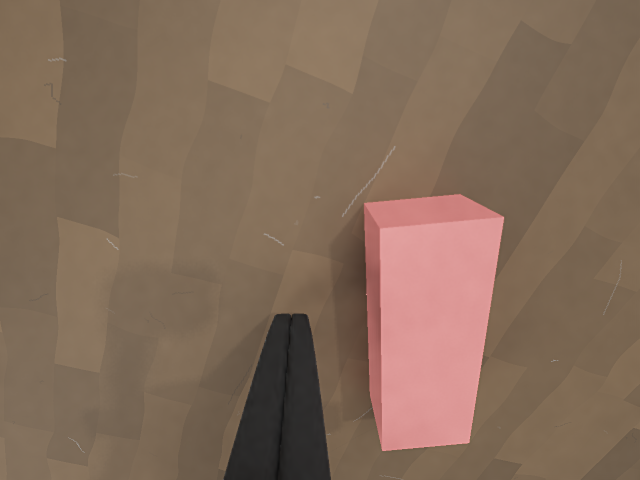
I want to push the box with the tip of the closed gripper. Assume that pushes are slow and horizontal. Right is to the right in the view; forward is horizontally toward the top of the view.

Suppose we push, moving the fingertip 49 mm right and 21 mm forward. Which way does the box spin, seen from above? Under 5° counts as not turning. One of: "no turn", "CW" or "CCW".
CW
